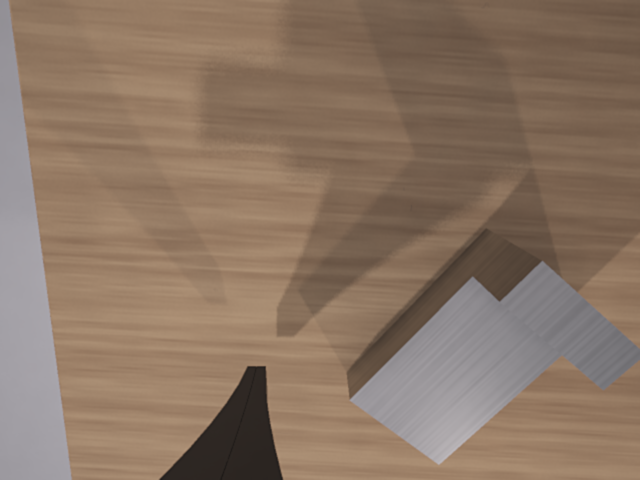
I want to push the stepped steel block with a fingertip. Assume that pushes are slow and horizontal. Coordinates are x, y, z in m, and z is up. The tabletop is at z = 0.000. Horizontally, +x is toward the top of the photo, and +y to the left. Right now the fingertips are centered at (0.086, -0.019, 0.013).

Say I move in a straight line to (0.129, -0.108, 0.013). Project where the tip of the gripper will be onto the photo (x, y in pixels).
(527, 260)

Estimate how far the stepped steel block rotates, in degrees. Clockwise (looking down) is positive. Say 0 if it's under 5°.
23
